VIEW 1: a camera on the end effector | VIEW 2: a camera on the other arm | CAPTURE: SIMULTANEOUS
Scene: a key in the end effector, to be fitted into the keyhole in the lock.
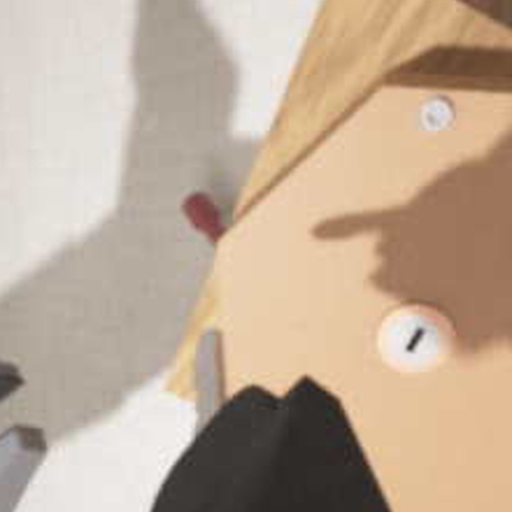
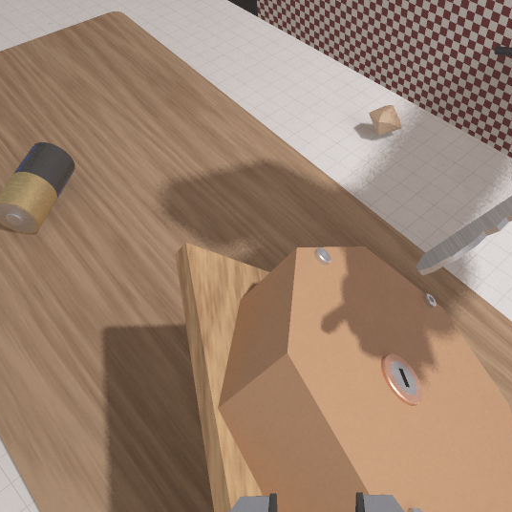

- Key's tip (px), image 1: [206, 335]
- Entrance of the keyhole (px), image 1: [414, 340]
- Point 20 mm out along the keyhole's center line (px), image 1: [418, 382]
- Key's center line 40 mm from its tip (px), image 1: [211, 485]
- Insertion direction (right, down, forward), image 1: [0.08, -0.48, 0.87]
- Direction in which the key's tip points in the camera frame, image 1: [-0.16, -0.51, 0.84]
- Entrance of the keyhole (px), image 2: [404, 377]
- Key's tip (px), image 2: [419, 270]
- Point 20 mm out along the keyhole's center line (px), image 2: [452, 345]
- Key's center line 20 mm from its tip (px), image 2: [491, 223]
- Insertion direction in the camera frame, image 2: [-0.67, 0.58, 0.46]
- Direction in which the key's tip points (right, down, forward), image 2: [-0.80, 0.55, 0.24]
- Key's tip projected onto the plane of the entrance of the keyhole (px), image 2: [311, 354]
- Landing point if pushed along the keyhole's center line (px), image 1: [248, 259]

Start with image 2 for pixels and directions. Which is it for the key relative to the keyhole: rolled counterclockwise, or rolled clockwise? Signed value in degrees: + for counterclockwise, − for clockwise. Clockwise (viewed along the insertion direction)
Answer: -15

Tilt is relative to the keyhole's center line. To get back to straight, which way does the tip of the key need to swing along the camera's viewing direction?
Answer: Away from the camera

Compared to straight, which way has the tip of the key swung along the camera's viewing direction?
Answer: Toward the camera

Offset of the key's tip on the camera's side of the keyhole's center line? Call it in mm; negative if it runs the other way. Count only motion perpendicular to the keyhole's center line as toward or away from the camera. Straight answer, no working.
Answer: 36.9

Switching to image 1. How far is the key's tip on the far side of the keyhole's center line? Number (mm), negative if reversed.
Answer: -11.9

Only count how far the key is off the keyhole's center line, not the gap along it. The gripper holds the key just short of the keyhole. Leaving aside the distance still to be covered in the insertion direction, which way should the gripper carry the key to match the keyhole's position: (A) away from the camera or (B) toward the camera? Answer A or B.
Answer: A
